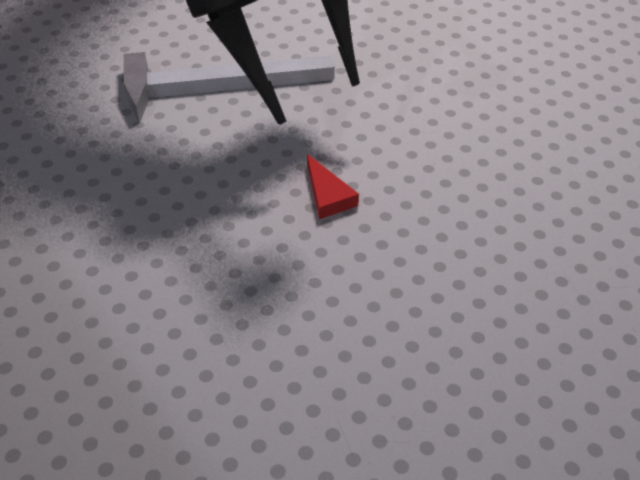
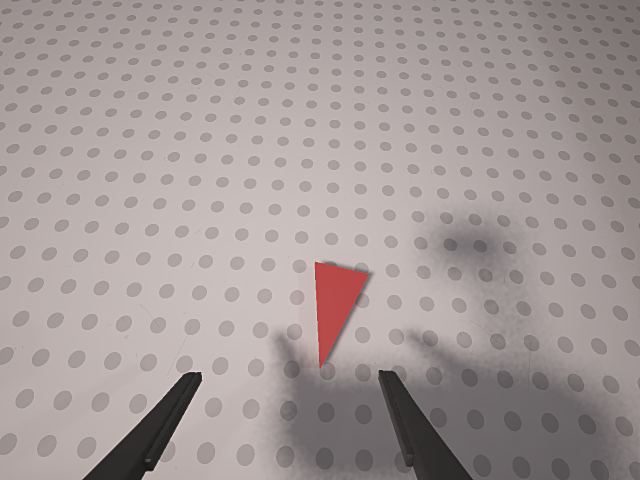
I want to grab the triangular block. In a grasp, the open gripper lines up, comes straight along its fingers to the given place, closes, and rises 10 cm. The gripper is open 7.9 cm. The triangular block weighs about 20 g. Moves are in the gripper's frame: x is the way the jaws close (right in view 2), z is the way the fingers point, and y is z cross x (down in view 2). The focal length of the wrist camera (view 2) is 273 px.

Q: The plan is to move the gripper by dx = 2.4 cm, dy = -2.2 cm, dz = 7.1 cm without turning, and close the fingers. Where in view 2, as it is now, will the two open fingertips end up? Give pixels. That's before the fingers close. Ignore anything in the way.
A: (275, 273) and (390, 273)

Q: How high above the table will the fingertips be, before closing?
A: 2.4 cm

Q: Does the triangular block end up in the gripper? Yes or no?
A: No
